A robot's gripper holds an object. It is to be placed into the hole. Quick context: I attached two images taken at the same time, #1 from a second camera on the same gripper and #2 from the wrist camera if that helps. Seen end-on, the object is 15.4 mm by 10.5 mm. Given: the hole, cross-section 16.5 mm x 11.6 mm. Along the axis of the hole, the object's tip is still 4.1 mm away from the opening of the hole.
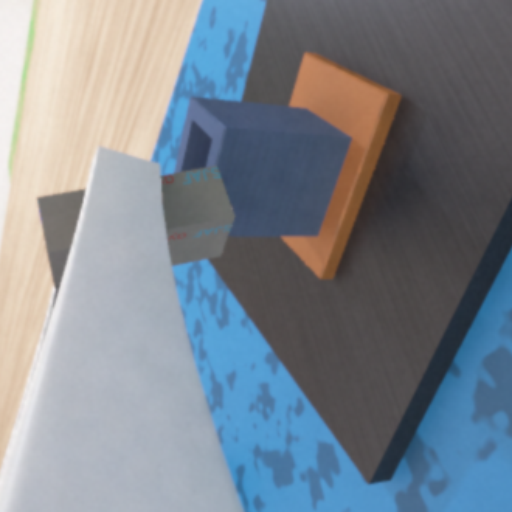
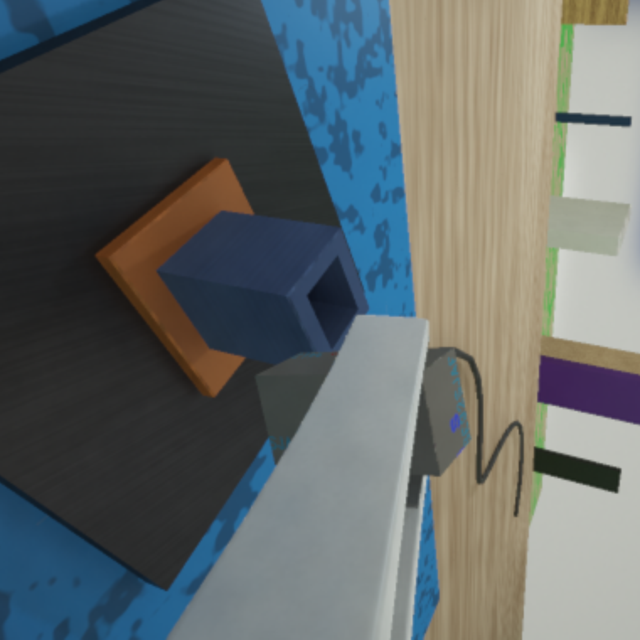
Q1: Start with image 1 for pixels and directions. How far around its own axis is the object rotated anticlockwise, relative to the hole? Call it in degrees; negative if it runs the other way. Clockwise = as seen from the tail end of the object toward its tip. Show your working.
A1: Across its tip, its midline runs from (211, 188) to (227, 237)
Matched to the hole, that would run from (210, 199) to (229, 226)
So it's rolled about 31° clockwise
Answer: -31
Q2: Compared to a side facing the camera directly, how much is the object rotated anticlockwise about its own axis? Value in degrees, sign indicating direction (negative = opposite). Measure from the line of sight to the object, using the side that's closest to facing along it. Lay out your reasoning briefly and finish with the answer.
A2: Across its tip, its midline runs from (211, 188) to (227, 237)
Square to the camera, that would run from (214, 184) to (224, 240)
So it's rolled about 27° anticlockwise
Answer: 27
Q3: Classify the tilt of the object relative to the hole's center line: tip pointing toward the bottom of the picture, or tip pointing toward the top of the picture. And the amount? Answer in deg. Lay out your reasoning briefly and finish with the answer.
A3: Tip at (219, 212)
30 mm back along its center line: (55, 243)
If it were straight, that would be at (56, 209)
The difference has a component of 37.2 px toward the bottom of the picture
At about 5.91 px/mm, that's 37.2 / 5.91 = 6.3 mm
Its tail end leans asin(6.3 / 30) = 12° that way, so its tip points toward the top of the picture
Answer: 12° up
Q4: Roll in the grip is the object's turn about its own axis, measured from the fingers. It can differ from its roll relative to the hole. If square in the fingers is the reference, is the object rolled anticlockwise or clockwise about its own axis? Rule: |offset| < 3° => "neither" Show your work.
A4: Across its tip, its midline runs from (211, 188) to (227, 237)
Square in the fingers, that would run from (210, 194) to (228, 231)
So it's rolled about 18° clockwise
Answer: Clockwise
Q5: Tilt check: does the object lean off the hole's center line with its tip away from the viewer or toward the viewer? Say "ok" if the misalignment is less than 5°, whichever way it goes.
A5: Toward
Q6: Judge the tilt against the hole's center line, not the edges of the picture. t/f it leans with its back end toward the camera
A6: false
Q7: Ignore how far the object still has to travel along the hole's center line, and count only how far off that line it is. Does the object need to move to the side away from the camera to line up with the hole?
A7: Yes
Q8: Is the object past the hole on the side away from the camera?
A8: No
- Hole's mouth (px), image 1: (193, 164)
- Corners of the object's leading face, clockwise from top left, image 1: (217, 165), (235, 216), (221, 256), (205, 209)
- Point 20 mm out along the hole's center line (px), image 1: (104, 159)
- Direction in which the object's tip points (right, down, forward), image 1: [0.96, -0.19, 0.19]
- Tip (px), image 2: (287, 406)
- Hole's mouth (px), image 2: (334, 303)
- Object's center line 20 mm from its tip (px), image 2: (383, 407)
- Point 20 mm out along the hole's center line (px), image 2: (423, 320)
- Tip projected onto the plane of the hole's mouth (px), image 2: (267, 401)
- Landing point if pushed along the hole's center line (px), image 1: (239, 213)
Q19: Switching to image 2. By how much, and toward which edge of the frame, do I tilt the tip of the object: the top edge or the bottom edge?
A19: 11° toward the top edge
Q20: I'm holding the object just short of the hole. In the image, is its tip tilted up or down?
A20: Down
